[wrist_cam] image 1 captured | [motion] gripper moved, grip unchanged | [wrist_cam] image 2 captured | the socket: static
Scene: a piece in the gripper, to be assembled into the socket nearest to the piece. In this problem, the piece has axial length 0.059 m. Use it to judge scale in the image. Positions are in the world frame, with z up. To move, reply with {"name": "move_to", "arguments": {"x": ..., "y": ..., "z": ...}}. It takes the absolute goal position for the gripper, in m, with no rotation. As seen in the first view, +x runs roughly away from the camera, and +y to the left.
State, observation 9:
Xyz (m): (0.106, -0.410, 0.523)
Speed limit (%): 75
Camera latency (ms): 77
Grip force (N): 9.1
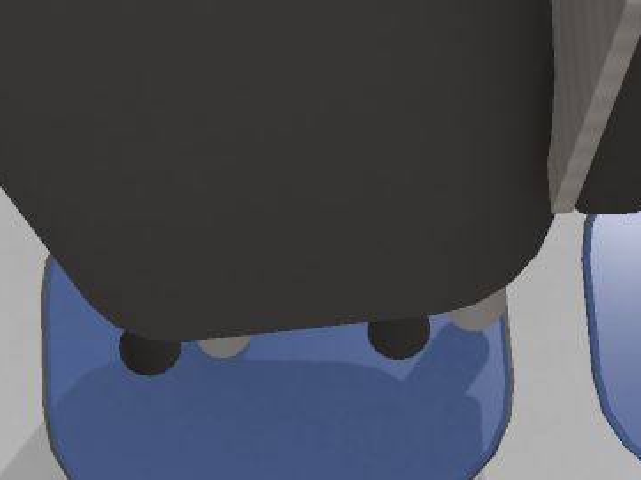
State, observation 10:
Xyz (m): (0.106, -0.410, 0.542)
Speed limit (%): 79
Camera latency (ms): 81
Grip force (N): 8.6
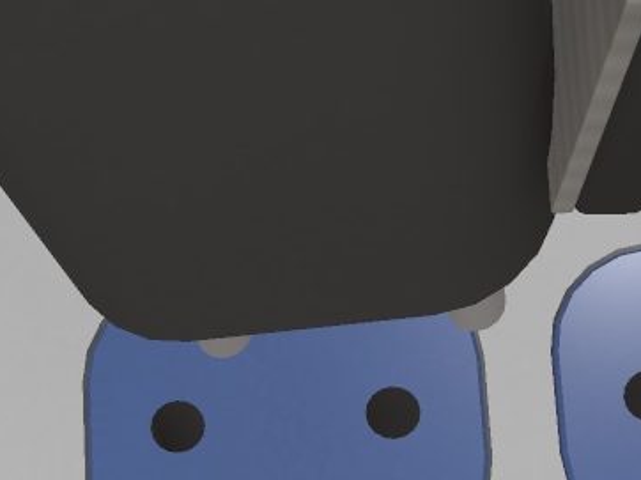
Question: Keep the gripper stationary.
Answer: {"name": "move_to", "arguments": {"x": 0.106, "y": -0.410, "z": 0.542}}
